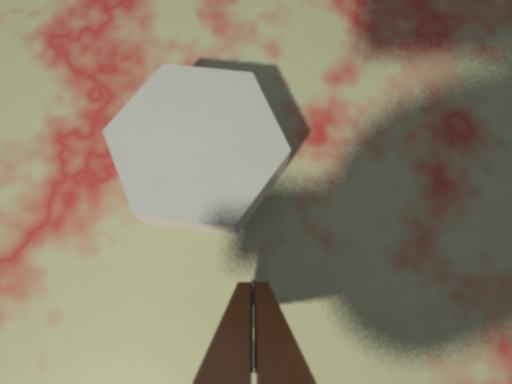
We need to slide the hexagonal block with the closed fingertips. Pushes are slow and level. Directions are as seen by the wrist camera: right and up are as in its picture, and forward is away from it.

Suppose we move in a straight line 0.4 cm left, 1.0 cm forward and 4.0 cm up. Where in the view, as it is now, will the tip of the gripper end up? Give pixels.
[242, 180]

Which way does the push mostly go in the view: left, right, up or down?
up

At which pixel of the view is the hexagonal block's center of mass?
[200, 151]

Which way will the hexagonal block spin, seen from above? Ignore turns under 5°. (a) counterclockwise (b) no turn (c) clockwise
a

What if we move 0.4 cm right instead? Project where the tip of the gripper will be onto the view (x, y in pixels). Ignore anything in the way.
[264, 299]
